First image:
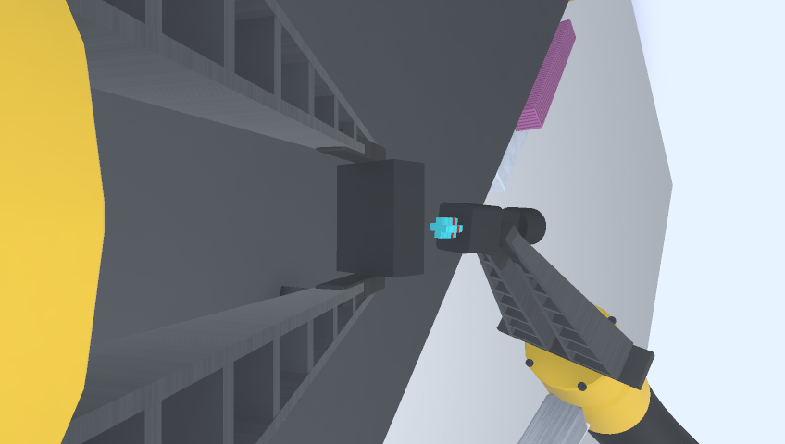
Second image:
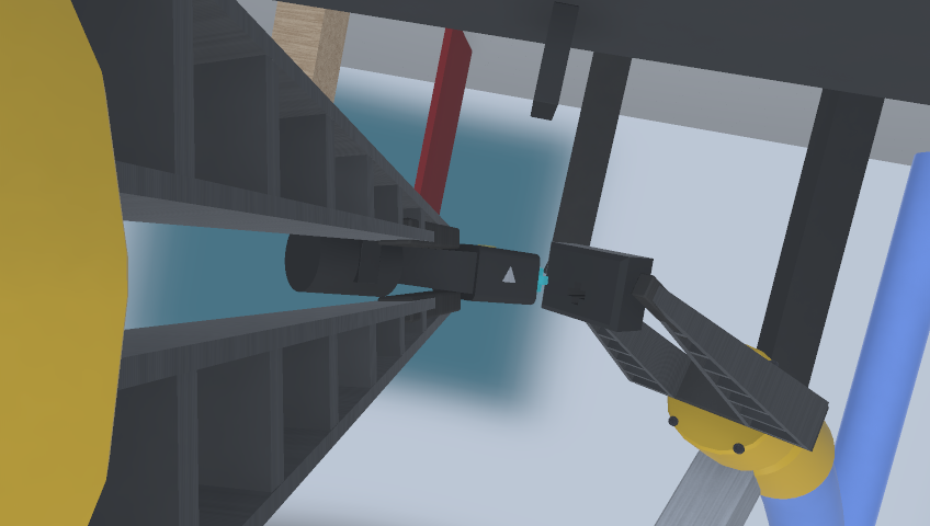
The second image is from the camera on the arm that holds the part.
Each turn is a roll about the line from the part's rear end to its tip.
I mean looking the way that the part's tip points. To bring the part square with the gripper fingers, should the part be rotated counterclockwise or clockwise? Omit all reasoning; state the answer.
Counterclockwise
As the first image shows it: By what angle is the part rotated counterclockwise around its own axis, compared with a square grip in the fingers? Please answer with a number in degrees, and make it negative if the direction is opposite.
+5
